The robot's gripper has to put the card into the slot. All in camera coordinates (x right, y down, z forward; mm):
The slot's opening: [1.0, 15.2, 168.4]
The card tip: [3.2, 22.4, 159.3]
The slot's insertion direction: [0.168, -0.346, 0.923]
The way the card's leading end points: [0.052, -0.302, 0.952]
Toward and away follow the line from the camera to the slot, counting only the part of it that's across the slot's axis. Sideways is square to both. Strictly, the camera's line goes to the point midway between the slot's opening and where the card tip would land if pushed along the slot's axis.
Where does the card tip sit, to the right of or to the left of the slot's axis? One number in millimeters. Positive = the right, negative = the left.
+4.9

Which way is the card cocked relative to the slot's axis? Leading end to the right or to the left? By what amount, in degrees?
5.6° left

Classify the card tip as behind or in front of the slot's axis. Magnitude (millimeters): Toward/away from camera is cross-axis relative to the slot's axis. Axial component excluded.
2.3 mm behind

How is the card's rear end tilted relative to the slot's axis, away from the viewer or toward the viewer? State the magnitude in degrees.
4.8° toward
